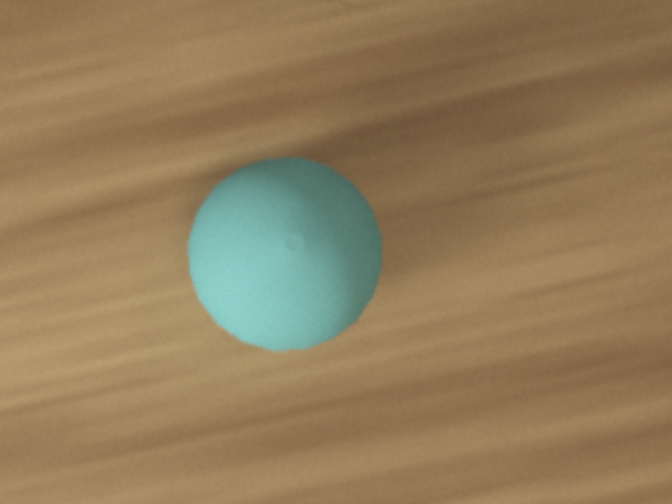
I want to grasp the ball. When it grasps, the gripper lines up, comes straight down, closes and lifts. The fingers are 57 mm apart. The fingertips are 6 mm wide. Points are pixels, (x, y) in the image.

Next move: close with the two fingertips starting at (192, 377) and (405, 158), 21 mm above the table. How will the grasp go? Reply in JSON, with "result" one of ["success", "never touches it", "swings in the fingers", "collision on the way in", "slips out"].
{"result": "success"}
